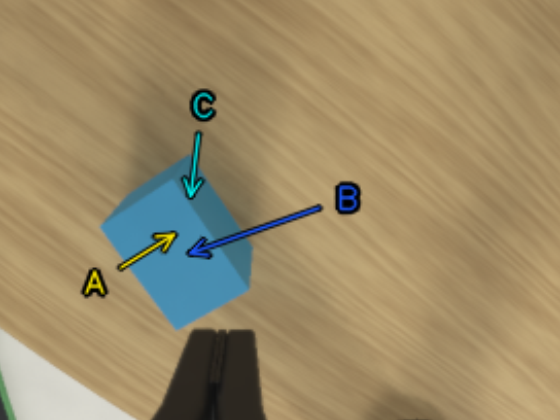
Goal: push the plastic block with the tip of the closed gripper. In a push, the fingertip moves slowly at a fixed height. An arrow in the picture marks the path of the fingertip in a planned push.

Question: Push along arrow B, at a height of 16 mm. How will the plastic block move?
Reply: It slides, and turns clockwise by about 50° (seen from above).
